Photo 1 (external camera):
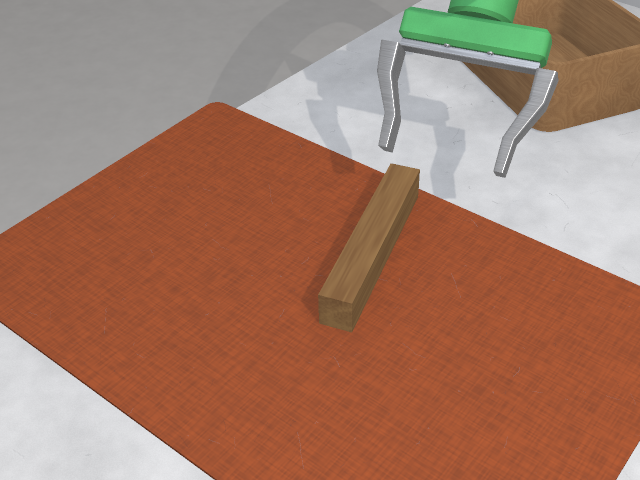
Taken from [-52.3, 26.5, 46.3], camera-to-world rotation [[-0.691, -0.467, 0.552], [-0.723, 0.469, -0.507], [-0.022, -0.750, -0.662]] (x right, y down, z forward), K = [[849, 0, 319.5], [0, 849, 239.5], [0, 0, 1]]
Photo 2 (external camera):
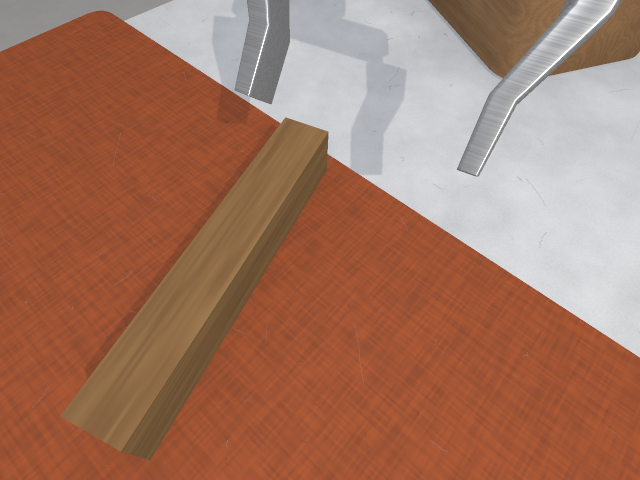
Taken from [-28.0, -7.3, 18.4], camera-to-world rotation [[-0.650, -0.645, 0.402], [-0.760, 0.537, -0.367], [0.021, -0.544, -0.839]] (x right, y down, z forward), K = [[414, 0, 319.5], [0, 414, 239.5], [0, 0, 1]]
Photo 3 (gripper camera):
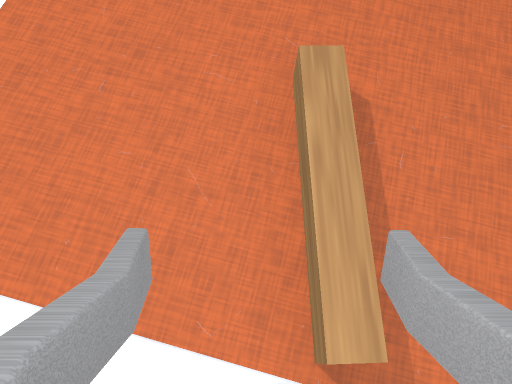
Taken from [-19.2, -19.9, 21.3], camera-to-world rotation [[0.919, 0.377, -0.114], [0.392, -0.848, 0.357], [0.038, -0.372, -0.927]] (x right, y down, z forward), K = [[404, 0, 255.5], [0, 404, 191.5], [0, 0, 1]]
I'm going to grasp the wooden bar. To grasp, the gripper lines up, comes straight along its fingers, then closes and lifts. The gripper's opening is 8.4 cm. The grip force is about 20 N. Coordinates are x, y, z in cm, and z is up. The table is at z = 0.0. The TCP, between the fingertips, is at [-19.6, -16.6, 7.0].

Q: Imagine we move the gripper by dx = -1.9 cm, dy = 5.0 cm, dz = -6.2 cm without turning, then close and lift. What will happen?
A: A finger hits the wooden bar on the way in.

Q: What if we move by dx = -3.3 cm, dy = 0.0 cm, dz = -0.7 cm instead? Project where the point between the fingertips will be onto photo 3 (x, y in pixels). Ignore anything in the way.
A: [187, 225]

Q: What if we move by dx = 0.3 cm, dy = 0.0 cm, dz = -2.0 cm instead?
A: [272, 270]

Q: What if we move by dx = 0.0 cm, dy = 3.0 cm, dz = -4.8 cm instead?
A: [284, 223]

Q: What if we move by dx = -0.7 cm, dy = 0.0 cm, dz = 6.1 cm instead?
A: [258, 182]

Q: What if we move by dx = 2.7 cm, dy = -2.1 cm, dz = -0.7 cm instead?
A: [317, 346]

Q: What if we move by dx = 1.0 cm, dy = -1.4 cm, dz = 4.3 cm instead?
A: [296, 286]

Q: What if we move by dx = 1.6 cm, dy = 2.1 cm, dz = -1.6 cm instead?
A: [322, 234]
